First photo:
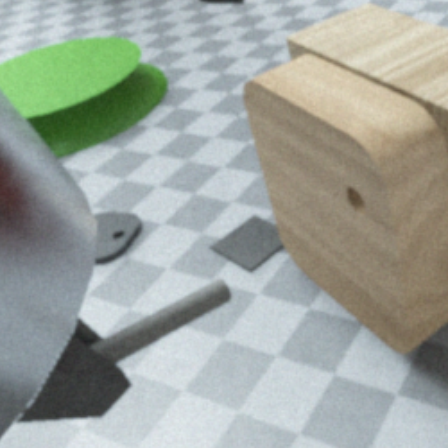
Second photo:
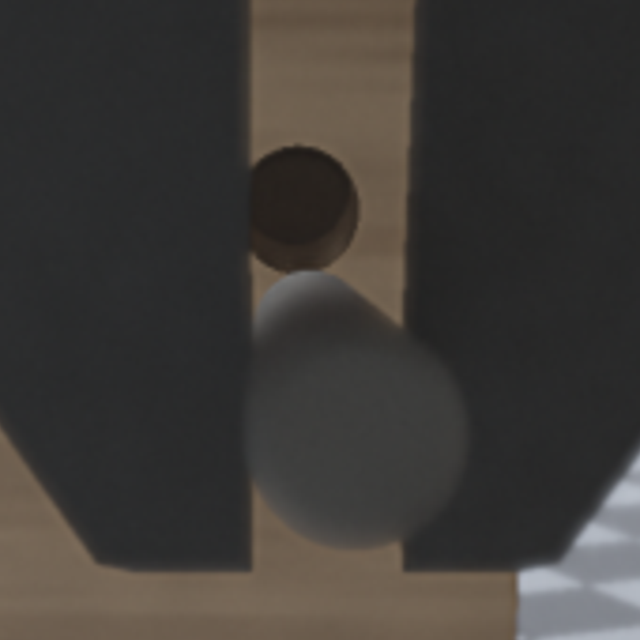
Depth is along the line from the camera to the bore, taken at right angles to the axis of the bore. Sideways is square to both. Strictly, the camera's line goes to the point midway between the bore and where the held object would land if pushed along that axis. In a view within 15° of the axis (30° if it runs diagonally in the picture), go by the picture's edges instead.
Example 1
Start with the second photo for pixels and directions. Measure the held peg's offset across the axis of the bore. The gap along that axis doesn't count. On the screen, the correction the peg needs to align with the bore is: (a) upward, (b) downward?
(a) upward
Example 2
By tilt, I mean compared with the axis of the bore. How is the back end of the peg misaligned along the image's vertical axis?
Tilted up
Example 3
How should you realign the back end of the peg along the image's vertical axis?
Tilt it down
